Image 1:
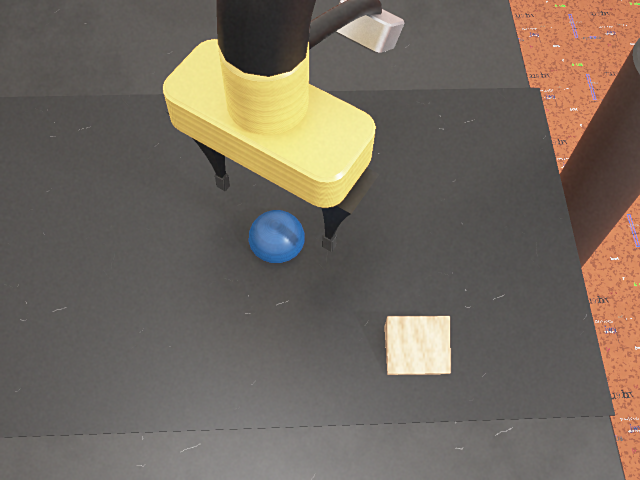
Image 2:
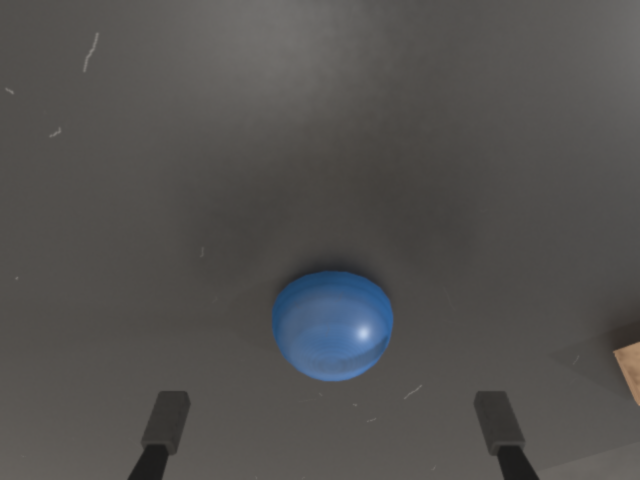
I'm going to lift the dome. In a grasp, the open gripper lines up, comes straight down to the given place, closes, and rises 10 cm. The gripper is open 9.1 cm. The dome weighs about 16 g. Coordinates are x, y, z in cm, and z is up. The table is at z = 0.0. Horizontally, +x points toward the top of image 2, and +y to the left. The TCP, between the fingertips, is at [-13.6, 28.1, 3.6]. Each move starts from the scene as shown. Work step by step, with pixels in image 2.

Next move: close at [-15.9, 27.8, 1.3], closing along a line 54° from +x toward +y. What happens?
Open fingertips: [238, 333] and [422, 422]
Their height above the table: 1.3 cm
Way in: clear.
The fingers overlap it by 0.5 cm from their tips.
They only catch its edge, so the first finger pushes it aside.
Answer: A finger catches its edge, and pushes it aside.

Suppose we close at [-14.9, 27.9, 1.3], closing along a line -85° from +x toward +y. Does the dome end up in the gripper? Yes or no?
Open fingertips: [216, 370] and [456, 359]
Their height above the table: 1.3 cm
Way in: clear.
The fingers overlap it by 0.8 cm from their tips.
They meet a corner or a slope.
That's too steep for friction to hold.
Answer: No

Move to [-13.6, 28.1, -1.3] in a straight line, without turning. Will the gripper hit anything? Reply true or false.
Path of the gripper's tip: [331, 397] to [330, 294]
Height above the table: 3.6 cm to -1.3 cm
After 3.7 cm, a finger hits the table at [448, 319].
Answer: true
